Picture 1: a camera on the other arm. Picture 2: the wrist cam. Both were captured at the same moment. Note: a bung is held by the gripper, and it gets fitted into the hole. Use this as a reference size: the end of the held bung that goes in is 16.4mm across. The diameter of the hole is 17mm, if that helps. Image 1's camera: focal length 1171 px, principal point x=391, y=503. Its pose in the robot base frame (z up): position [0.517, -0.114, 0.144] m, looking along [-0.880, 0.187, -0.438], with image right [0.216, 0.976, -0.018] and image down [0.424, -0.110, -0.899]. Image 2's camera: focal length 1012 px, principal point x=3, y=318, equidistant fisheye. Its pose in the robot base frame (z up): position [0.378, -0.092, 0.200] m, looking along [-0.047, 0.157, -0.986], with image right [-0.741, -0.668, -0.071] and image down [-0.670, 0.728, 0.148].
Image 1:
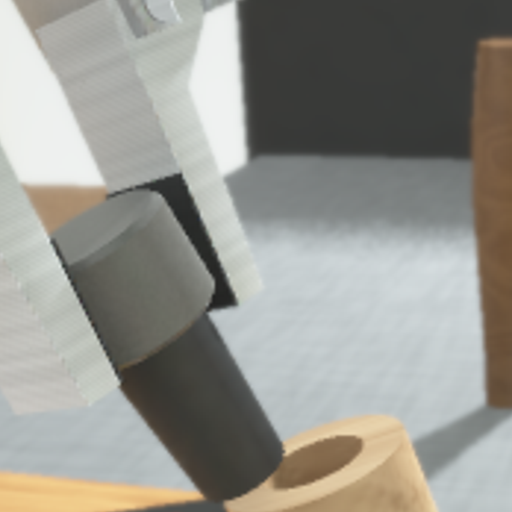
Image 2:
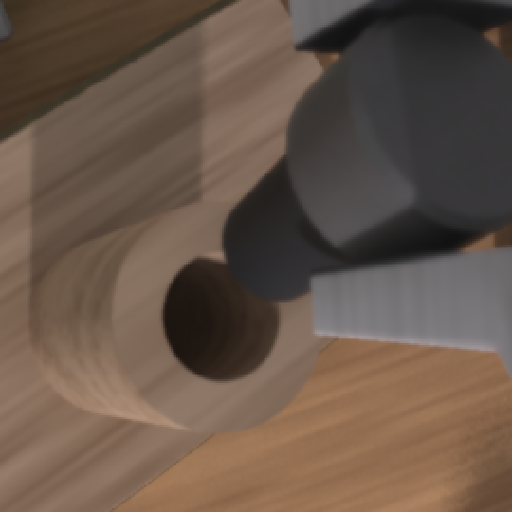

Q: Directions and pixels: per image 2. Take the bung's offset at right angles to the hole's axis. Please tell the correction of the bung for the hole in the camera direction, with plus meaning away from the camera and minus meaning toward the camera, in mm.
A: -7 mm
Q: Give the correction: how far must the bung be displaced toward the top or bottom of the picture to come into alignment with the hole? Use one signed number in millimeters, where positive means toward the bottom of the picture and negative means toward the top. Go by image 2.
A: +8 mm
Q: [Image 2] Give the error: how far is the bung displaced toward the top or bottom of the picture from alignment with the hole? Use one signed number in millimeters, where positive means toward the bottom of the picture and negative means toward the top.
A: -8 mm
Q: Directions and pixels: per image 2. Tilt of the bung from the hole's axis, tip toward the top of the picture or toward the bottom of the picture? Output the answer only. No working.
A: Down
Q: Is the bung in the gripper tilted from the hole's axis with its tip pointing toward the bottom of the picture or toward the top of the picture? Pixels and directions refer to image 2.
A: Down
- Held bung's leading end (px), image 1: x=242, y=469
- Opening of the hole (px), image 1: x=313, y=461
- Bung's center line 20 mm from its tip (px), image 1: x=173, y=366
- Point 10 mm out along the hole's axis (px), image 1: x=288, y=405
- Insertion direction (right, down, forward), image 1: [0.35, 0.85, 0.40]
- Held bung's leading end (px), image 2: x=273, y=247
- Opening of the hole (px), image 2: x=222, y=316
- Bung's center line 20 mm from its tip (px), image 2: x=346, y=194
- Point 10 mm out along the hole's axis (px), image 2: x=256, y=313
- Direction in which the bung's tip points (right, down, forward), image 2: [-0.18, 0.24, 0.96]
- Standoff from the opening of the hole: 4 mm
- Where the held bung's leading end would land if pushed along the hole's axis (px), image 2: x=260, y=250
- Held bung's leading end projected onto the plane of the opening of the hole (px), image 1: x=252, y=491
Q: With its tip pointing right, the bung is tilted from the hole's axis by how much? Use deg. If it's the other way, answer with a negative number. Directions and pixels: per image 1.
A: 8
